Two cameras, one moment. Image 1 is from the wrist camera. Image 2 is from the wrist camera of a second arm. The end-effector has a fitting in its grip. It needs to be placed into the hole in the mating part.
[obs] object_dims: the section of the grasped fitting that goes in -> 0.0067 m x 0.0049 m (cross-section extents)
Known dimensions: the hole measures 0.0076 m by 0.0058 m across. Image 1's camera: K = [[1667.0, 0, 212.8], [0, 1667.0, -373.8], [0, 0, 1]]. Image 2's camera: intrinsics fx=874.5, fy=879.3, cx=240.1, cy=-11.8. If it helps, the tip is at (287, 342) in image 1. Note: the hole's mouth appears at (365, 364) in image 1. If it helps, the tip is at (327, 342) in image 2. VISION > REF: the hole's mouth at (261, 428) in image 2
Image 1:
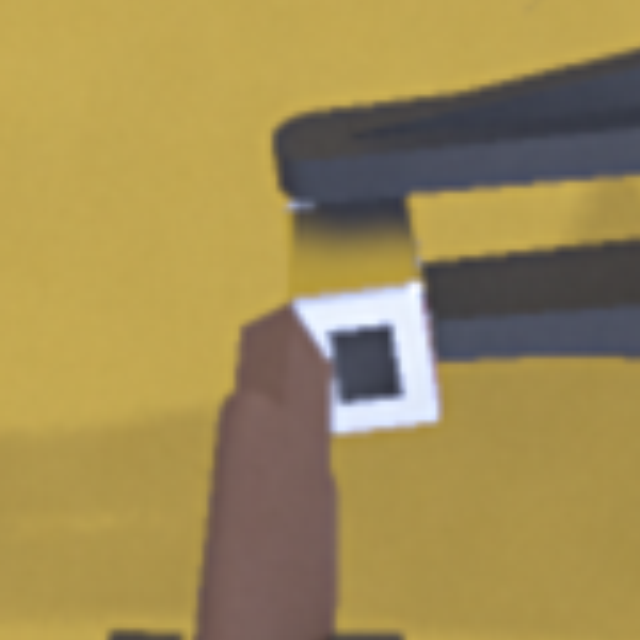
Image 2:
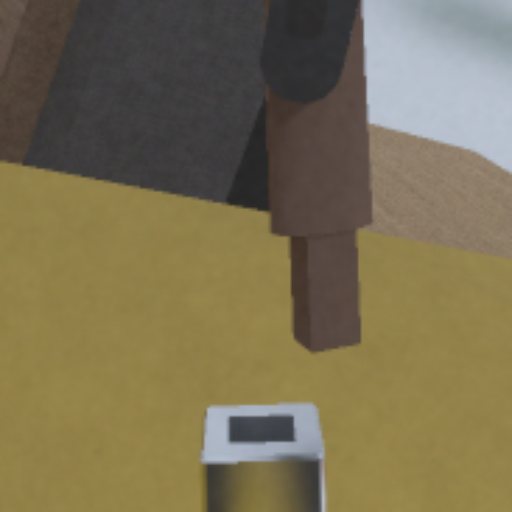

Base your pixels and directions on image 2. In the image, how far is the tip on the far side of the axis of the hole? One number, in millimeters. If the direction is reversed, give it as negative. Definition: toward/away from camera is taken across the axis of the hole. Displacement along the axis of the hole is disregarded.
6.0
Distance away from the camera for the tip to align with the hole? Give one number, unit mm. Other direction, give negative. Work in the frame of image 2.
-6.0
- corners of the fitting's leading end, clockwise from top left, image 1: (240, 323), (292, 299), (334, 361), (282, 386)
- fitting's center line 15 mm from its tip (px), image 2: (322, 216)
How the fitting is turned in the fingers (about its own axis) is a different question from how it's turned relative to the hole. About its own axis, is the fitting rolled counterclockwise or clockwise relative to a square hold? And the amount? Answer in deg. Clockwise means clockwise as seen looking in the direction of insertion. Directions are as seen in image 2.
counterclockwise, 31°
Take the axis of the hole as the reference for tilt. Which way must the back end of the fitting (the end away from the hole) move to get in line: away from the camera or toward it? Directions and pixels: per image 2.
Toward it
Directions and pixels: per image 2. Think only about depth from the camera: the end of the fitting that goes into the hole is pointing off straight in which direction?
Toward the camera
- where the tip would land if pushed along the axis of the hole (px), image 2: (329, 402)
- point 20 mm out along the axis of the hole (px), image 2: (254, 253)
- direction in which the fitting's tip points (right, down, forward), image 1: [0.09, -0.23, 0.97]
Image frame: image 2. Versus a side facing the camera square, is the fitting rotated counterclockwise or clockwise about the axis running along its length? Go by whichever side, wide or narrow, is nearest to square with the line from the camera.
counterclockwise
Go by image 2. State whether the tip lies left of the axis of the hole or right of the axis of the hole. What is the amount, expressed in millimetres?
right, 8.1 mm
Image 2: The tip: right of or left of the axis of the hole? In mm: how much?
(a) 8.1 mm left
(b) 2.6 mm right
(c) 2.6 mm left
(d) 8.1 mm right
d
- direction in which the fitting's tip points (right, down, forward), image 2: [0.04, 1.00, -0.04]
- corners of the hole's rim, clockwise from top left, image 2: (228, 417), (292, 414), (295, 441), (227, 443)
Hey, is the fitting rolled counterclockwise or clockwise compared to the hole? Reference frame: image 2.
counterclockwise
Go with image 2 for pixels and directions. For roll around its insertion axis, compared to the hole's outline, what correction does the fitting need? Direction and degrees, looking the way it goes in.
Clockwise 22°
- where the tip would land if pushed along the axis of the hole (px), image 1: (286, 288)
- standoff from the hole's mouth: 7.2 mm
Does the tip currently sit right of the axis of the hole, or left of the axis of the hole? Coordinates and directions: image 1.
left
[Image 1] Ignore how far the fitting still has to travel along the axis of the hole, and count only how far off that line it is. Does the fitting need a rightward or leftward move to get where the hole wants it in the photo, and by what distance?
Rightward, 6.5 mm
